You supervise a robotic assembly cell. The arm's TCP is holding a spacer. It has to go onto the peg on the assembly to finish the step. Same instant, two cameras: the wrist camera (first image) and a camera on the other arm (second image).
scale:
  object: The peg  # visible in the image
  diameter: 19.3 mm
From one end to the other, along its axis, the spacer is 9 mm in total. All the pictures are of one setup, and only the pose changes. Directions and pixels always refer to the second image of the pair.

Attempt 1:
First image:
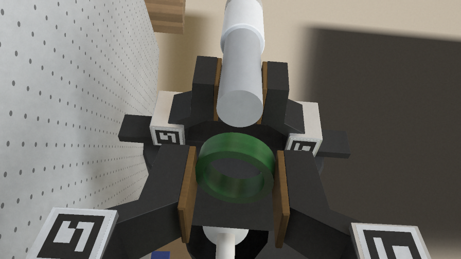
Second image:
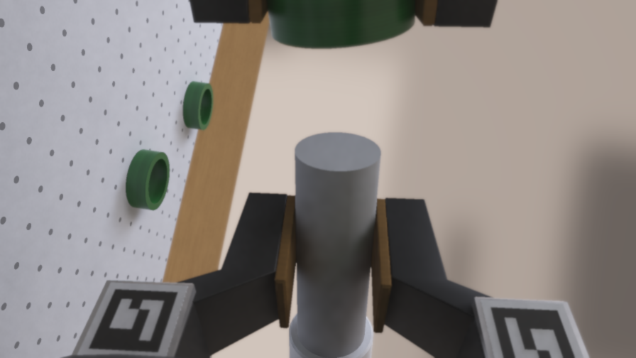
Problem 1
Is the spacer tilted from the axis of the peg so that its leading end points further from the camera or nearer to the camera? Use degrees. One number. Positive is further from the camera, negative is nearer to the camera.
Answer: 2
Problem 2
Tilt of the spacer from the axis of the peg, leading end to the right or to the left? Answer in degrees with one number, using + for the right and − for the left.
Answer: 6
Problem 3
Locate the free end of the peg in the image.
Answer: [337, 150]
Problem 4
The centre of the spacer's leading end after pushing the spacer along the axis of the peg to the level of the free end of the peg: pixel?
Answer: [337, 153]
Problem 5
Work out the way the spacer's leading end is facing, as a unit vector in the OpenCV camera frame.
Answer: [0.10, 0.84, 0.53]

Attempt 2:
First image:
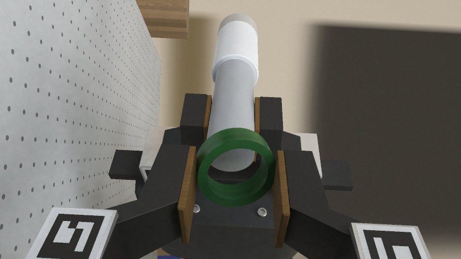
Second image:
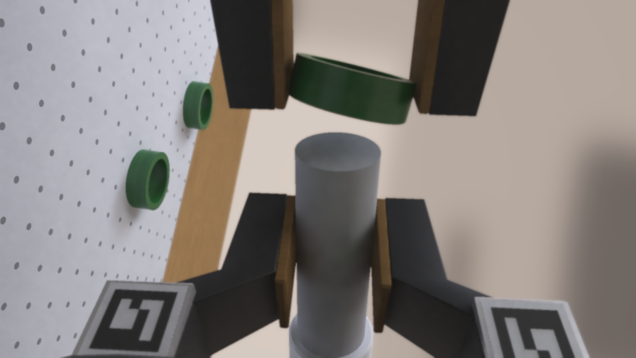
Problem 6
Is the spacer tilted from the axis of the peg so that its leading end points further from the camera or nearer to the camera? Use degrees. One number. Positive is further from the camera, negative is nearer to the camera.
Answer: -14
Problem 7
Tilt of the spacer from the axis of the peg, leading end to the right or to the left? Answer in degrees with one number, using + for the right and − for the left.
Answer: -12
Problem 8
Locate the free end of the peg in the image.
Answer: [337, 150]
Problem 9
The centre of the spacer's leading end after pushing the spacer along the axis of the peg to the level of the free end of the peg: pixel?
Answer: [345, 140]
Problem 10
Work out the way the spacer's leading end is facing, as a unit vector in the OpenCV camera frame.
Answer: [-0.23, 0.93, 0.29]

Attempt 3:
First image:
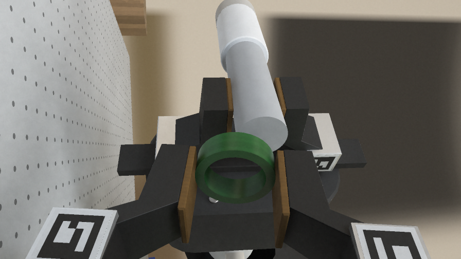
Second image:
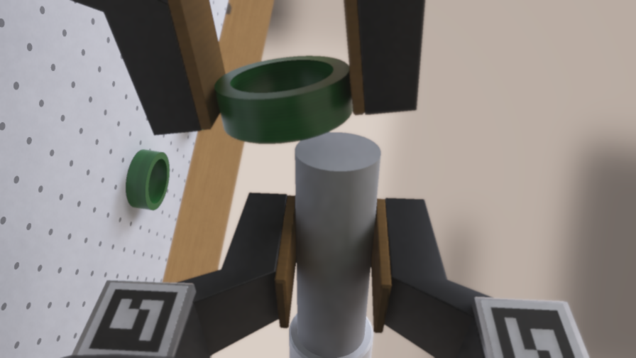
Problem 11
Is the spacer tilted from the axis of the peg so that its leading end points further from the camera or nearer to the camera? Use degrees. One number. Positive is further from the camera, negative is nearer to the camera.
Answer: -1
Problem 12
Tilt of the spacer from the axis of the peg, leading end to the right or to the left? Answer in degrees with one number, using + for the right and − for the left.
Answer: 7
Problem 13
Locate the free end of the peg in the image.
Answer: [337, 150]
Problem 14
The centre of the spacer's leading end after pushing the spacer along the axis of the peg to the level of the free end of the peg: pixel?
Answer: [289, 154]
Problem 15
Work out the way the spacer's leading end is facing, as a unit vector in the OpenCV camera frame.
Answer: [0.12, 0.86, 0.49]

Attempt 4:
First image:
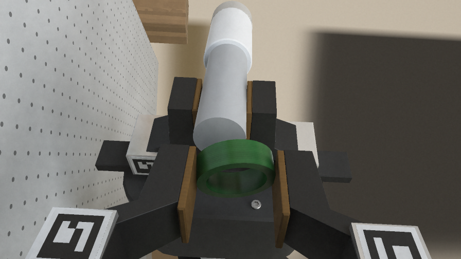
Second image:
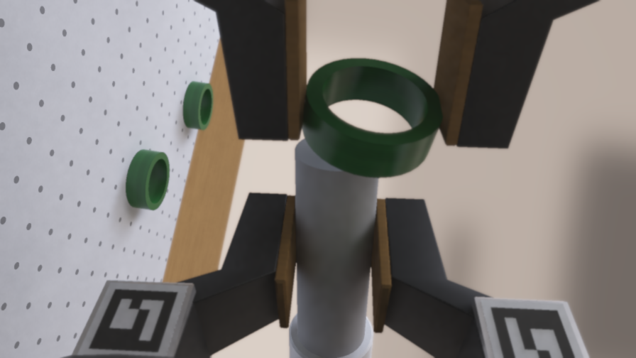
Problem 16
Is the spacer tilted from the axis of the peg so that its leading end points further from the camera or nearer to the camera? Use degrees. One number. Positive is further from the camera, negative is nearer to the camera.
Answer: 16
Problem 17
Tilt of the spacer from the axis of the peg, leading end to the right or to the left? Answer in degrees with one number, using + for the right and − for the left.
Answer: -8
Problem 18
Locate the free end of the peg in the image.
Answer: [337, 150]
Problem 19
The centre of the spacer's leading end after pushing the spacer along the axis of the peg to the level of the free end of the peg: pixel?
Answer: [364, 158]
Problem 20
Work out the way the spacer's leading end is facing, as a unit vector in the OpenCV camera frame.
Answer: [-0.13, 0.68, 0.73]
